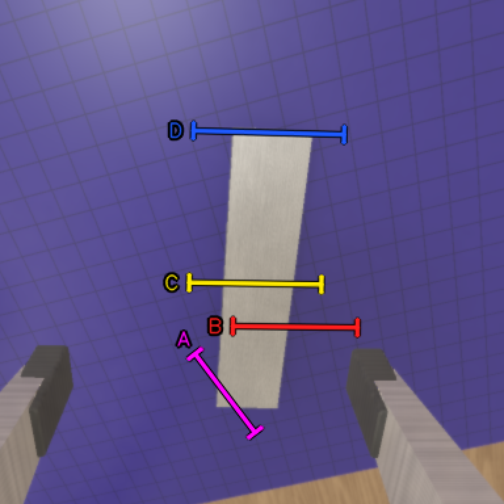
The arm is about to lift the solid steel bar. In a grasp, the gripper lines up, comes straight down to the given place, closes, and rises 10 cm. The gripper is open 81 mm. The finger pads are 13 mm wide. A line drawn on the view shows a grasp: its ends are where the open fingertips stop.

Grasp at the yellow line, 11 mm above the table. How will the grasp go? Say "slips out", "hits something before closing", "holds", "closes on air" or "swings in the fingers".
holds
